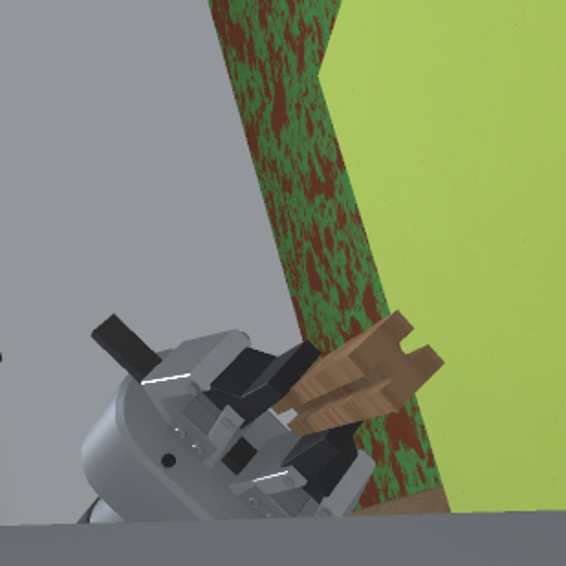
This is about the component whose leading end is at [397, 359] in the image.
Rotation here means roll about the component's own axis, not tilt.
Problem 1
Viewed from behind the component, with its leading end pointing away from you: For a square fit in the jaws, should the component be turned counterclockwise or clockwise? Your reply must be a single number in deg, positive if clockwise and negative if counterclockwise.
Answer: 4
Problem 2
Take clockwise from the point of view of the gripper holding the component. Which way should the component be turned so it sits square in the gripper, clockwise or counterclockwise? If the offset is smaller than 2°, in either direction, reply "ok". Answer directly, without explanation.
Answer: clockwise
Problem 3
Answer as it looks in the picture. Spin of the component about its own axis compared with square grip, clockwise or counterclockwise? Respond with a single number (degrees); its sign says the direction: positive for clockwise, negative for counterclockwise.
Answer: 4
